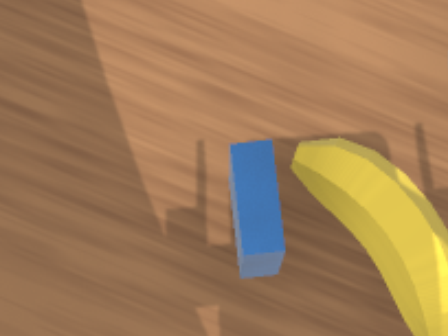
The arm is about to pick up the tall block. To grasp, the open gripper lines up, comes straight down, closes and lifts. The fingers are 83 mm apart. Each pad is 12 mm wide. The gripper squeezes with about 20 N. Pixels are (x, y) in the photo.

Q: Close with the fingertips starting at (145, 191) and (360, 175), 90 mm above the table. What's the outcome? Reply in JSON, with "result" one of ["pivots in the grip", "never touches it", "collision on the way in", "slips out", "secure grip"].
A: {"result": "never touches it"}
